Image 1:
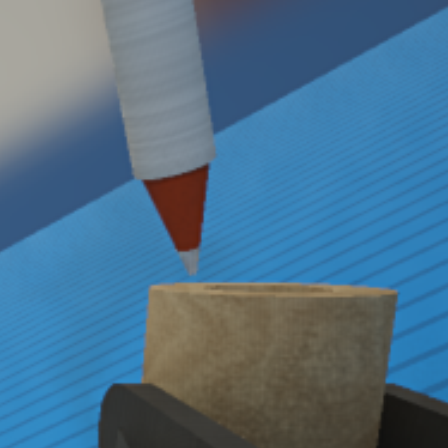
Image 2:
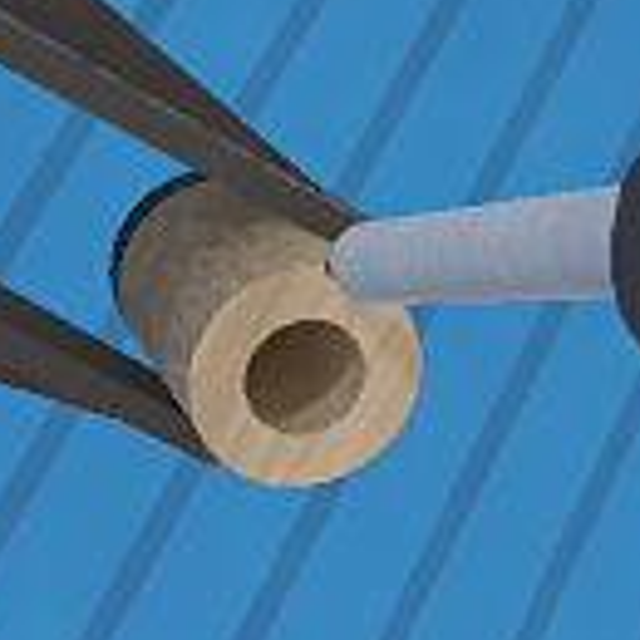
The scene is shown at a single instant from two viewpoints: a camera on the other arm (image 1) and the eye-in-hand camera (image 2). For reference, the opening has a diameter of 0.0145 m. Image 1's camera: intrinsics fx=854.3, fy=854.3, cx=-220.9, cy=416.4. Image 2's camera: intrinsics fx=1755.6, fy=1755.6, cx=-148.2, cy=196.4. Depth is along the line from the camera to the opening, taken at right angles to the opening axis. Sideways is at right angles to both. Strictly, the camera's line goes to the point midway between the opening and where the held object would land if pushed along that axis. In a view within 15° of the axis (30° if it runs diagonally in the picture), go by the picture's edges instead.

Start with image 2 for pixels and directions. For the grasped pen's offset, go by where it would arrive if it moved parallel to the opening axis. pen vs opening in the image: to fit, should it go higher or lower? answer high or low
low
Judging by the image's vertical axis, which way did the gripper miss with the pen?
Up
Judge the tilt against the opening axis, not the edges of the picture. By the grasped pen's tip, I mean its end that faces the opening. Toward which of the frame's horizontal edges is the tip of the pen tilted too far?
Toward the bottom edge
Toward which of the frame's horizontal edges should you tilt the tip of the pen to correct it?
Toward the top edge
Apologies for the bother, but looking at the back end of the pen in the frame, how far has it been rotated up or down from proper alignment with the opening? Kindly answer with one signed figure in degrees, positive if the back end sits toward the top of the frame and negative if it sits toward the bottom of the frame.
+21°
